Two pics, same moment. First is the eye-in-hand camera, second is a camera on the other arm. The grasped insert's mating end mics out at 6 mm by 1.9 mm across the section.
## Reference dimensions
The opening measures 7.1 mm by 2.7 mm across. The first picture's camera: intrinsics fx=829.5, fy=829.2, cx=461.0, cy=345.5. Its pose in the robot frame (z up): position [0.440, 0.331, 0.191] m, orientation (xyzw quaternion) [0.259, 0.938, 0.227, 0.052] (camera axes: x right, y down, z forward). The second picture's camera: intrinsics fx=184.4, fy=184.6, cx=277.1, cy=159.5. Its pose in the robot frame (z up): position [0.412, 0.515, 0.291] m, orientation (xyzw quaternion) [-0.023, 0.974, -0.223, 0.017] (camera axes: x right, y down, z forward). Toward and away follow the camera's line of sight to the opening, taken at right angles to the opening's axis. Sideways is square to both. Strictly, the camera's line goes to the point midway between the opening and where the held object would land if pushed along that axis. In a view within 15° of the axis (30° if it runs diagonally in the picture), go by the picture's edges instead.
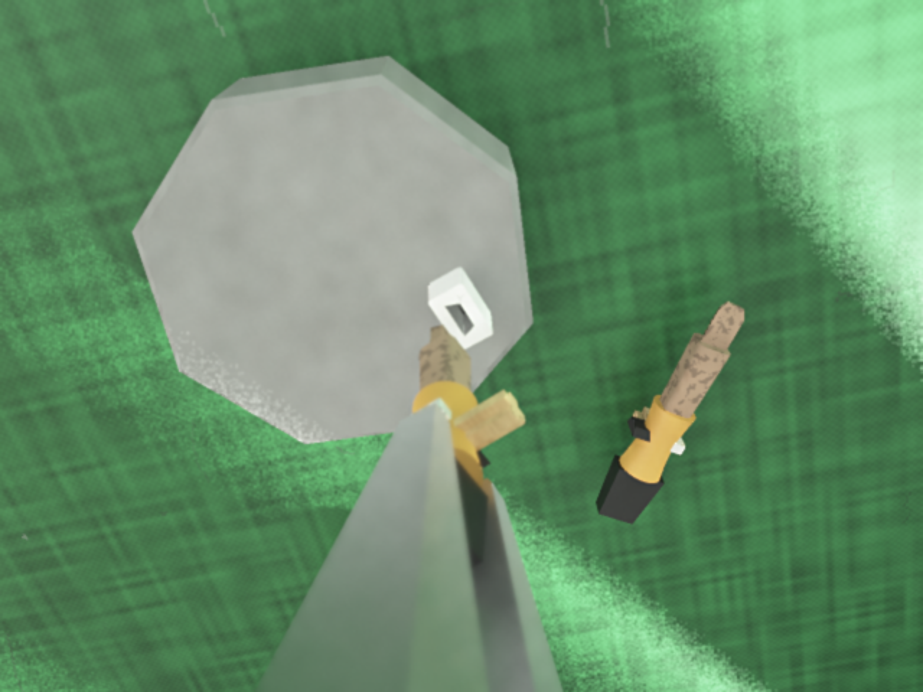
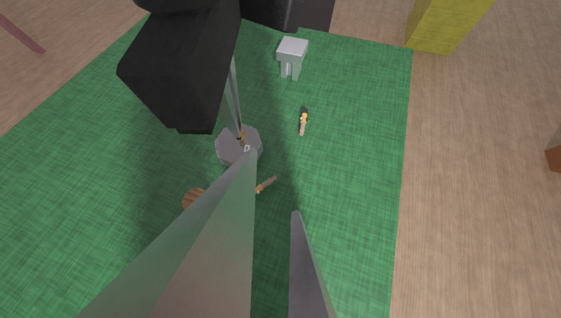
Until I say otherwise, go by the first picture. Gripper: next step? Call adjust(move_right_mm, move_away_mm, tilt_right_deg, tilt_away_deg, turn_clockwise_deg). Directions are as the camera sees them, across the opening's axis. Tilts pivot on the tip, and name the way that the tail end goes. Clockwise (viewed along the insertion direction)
adjust(2.9, -1.8, 0, 0, 4)

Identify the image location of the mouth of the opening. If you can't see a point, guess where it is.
(461, 318)

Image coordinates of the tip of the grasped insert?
(445, 332)

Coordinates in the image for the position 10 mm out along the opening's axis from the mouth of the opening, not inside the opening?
(462, 343)

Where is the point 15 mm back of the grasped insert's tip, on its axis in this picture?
(445, 373)

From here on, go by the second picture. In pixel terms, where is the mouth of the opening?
(246, 148)

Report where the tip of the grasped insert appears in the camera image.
(244, 147)

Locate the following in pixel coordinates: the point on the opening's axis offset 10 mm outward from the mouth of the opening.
(245, 144)

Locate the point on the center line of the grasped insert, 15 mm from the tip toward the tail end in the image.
(242, 142)

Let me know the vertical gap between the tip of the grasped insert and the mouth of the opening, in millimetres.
2.1

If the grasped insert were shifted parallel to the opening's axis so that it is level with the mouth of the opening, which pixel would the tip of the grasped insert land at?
(244, 148)

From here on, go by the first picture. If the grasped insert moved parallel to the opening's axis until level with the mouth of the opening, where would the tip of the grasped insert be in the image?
(445, 327)
